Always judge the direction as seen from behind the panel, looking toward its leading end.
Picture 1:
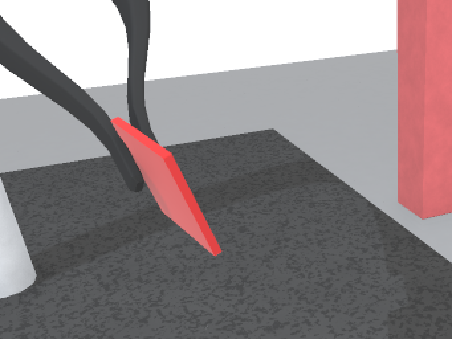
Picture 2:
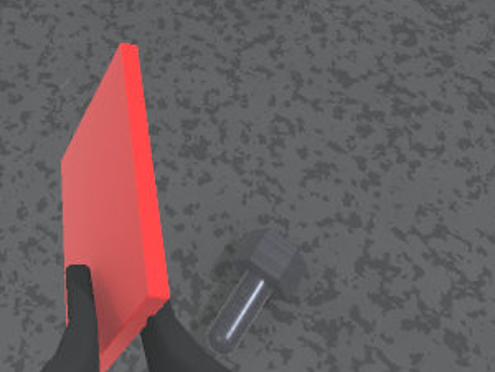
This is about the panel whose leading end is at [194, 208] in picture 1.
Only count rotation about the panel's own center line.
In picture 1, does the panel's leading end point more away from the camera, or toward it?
toward
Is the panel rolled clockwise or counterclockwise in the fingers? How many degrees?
17° clockwise
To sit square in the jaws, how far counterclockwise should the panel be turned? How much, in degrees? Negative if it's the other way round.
17
